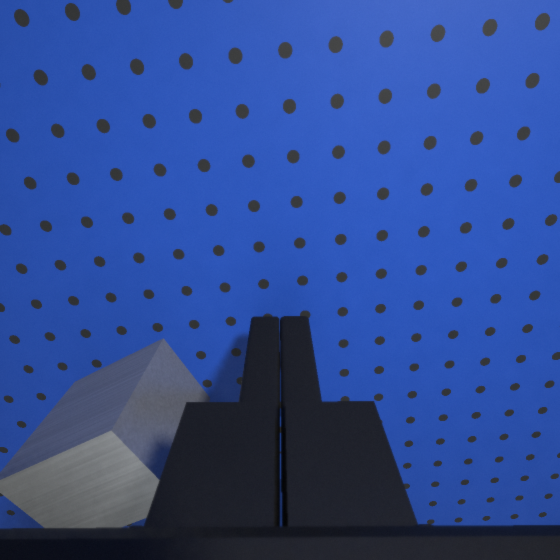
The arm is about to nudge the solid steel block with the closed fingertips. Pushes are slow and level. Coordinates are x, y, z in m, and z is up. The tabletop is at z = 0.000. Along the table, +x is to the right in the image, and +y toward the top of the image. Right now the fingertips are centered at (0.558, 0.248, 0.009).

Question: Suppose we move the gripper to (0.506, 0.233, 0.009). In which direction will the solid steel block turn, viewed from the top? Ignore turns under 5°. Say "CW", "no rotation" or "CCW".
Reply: CCW

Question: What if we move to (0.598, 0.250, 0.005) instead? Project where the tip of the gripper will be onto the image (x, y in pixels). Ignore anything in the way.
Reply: (388, 319)

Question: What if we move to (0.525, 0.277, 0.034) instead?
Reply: (155, 284)

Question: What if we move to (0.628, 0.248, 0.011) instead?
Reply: (478, 332)
